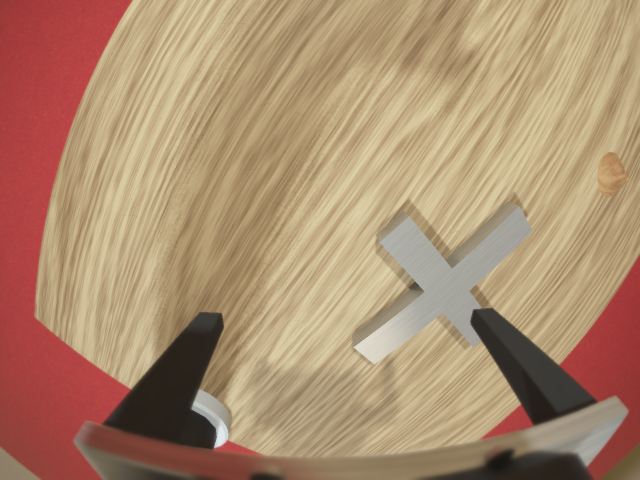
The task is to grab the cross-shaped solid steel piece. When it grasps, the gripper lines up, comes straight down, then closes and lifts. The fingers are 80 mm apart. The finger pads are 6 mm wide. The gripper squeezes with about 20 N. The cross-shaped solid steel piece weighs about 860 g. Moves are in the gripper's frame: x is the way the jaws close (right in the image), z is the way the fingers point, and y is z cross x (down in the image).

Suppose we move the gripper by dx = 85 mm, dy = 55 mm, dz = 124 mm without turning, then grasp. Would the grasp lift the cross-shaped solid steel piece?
Yes
